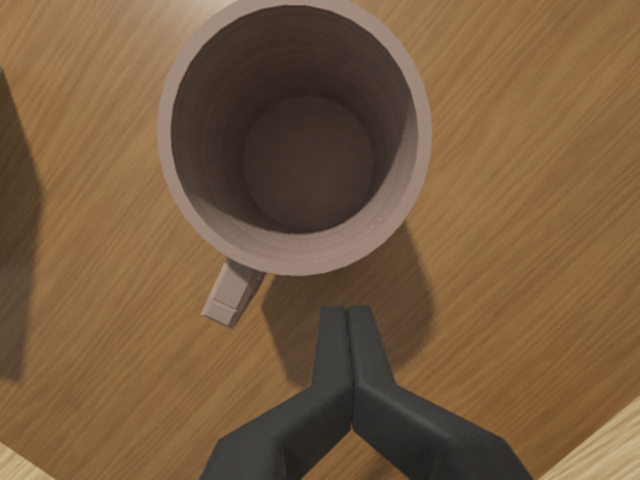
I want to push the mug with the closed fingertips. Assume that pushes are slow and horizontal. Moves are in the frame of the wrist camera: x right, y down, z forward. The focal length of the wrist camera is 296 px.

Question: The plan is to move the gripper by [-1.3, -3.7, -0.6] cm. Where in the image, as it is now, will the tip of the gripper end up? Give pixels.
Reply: [305, 215]

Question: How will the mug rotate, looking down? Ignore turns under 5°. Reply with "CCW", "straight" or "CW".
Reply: straight
